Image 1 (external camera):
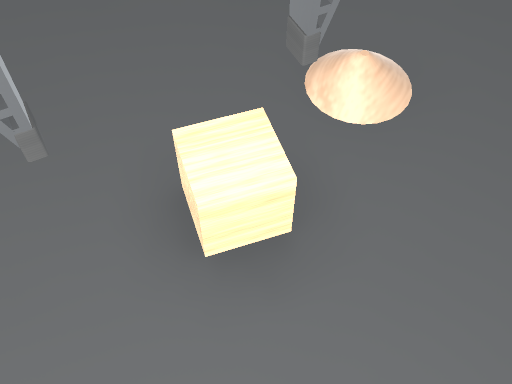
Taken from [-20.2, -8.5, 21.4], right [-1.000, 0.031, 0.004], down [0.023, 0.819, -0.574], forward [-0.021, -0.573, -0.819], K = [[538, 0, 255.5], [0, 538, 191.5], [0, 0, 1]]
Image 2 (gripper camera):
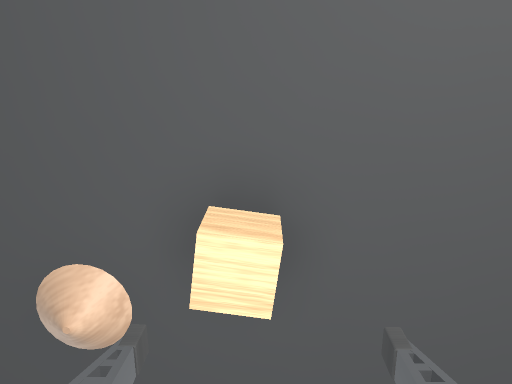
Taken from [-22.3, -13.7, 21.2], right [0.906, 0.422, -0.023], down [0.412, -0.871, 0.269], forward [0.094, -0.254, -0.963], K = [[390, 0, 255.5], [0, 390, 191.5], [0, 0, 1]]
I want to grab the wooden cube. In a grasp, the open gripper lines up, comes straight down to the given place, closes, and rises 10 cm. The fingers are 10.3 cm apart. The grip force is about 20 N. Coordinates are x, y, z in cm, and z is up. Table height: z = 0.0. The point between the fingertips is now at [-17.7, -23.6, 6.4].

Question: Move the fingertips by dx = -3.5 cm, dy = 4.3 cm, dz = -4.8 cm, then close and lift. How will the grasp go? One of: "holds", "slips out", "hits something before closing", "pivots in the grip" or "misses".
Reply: misses

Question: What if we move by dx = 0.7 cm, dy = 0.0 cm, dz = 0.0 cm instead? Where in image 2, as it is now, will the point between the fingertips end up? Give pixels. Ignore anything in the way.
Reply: [279, 345]

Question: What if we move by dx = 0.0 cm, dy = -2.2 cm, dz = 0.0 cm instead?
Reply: [243, 376]

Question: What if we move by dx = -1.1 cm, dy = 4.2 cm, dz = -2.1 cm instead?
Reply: [282, 231]

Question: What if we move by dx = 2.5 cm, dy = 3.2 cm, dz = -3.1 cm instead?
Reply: [337, 269]

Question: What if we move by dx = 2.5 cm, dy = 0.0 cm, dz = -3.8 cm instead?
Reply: [305, 312]

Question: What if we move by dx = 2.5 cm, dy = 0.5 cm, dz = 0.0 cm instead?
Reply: [320, 353]
